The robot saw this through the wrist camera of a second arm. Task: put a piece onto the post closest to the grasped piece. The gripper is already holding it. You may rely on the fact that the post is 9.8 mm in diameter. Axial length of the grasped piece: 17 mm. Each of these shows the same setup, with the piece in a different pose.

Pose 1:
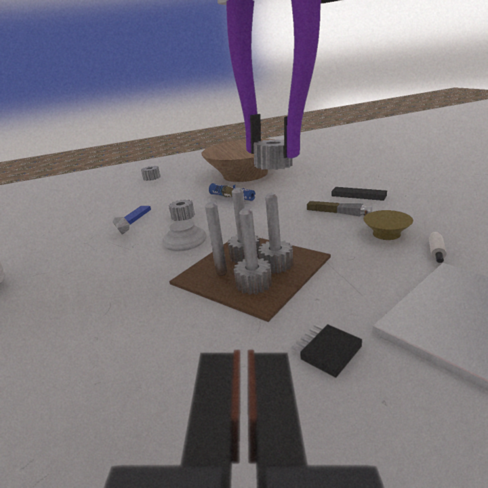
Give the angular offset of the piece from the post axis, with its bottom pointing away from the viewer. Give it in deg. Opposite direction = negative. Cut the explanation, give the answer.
-3
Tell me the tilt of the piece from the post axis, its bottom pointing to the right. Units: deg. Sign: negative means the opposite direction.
-4
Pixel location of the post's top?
(271, 193)
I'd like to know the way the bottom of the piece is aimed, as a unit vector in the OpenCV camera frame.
[0.04, 0.91, 0.42]

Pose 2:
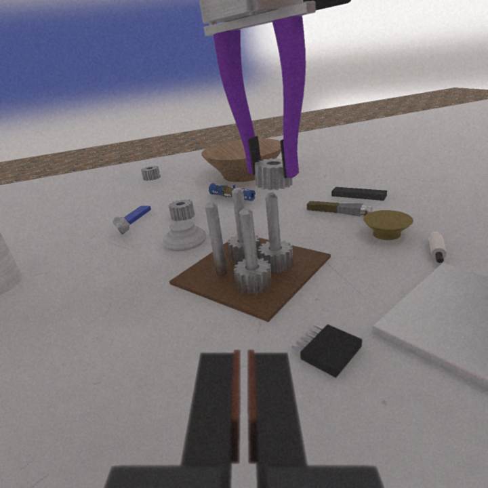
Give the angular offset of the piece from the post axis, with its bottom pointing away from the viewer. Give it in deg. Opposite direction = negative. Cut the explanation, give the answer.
0
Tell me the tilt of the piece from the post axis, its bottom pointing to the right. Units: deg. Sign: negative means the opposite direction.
-3
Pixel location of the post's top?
(271, 193)
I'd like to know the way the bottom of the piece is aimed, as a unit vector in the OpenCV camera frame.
[0.05, 0.89, 0.46]

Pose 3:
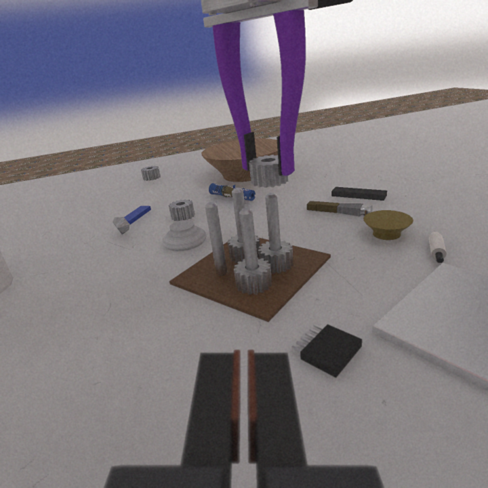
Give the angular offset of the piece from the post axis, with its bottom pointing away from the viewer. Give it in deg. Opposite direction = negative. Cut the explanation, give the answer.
0
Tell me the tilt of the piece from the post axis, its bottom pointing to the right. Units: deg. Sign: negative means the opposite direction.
0
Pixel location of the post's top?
(271, 193)
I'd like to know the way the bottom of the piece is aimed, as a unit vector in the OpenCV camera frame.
[0.11, 0.88, 0.46]

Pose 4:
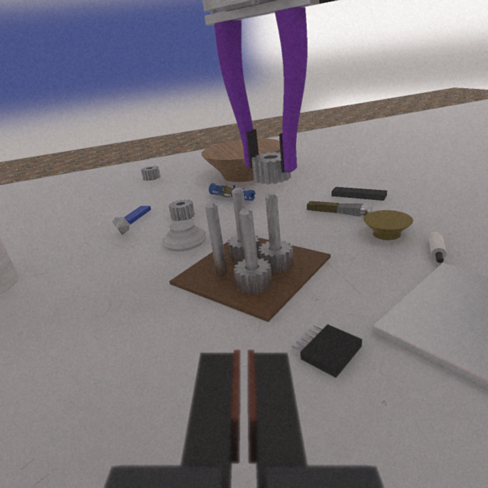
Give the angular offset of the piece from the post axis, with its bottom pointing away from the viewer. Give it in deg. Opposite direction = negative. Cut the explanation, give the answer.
0
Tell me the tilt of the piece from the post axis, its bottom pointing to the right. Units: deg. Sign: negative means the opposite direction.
0
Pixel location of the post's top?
(271, 193)
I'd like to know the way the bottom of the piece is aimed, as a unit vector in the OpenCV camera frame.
[0.11, 0.88, 0.46]

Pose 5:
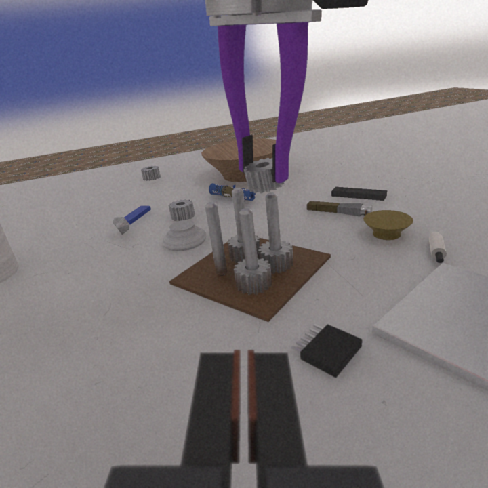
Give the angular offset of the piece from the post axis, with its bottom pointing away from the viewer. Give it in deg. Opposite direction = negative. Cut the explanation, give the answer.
+3
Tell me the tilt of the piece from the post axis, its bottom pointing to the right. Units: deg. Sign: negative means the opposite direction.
+7
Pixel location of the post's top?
(271, 193)
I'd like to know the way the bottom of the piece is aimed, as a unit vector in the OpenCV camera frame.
[0.23, 0.84, 0.50]

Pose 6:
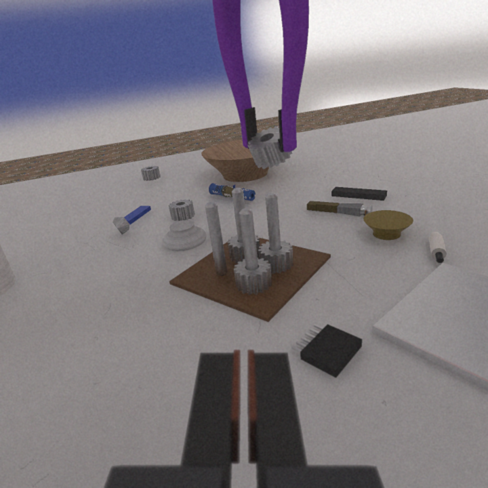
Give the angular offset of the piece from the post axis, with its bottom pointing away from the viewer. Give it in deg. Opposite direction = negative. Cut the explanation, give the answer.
+14
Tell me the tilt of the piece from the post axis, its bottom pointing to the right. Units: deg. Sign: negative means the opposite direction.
+15
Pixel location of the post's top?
(271, 193)
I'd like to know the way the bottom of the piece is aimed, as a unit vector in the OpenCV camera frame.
[0.37, 0.70, 0.62]

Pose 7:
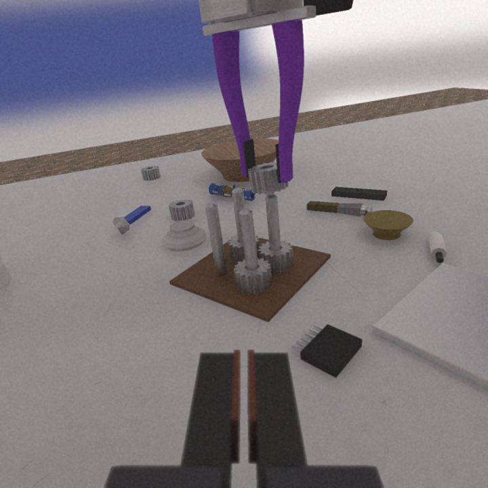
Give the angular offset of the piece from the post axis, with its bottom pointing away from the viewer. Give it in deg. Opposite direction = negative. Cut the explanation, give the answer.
-3
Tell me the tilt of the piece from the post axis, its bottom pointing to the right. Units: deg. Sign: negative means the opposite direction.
+4
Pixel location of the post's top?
(271, 193)
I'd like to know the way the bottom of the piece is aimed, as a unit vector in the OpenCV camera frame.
[0.18, 0.90, 0.40]

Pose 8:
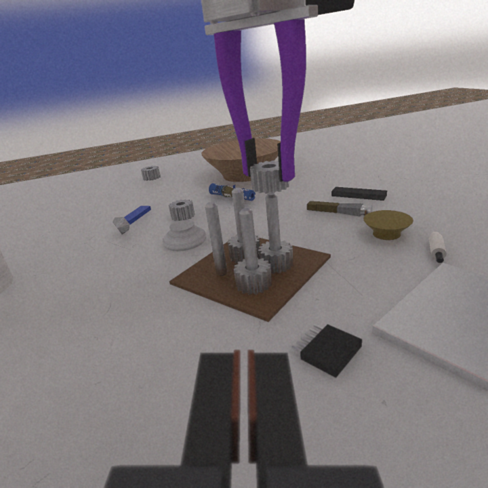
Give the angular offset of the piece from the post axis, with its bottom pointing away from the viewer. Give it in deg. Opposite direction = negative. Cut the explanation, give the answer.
0
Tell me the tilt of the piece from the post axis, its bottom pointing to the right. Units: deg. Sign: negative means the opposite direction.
0
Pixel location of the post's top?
(271, 193)
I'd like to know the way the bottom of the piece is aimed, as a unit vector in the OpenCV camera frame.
[0.11, 0.88, 0.46]
